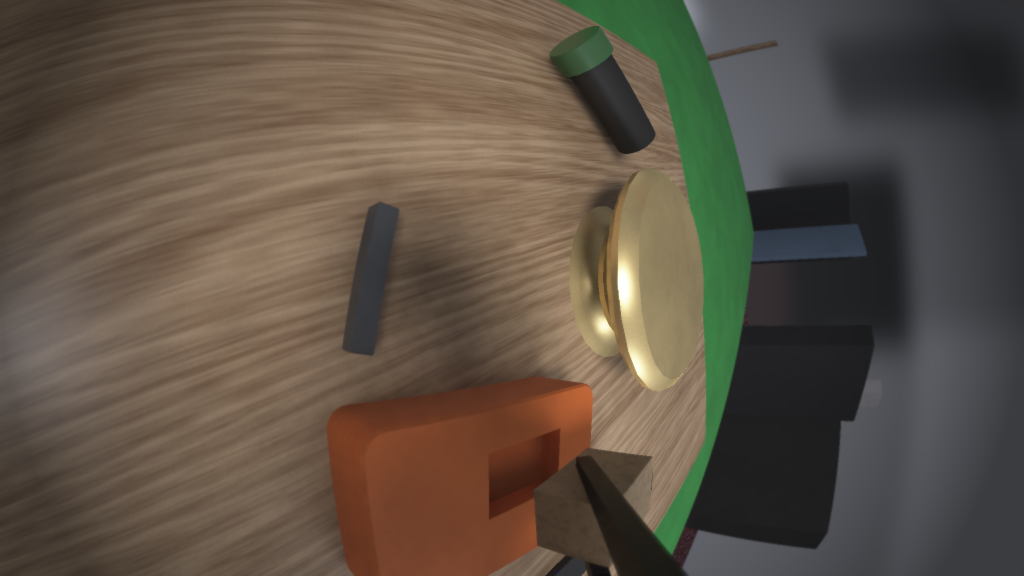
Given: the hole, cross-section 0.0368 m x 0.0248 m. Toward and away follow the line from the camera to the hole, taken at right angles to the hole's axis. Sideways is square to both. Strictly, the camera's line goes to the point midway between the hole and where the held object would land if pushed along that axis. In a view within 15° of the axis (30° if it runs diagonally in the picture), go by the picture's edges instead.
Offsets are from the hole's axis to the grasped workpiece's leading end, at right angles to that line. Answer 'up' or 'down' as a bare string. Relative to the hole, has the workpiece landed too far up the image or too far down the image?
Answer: down
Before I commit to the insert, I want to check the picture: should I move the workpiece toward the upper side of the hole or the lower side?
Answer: Move it toward the upper side in the picture.
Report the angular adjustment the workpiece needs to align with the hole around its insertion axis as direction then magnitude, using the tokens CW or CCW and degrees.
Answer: CW 5.0
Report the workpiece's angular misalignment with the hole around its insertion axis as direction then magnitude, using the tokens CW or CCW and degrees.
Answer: CCW 5.0
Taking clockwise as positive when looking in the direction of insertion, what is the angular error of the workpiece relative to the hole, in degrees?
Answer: -5.0°
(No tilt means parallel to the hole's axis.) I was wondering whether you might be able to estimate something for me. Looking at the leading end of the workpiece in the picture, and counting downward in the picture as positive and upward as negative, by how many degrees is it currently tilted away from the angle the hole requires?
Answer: +5.2°
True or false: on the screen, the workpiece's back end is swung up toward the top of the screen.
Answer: True
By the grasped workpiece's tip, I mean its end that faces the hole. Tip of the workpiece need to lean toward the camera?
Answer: No
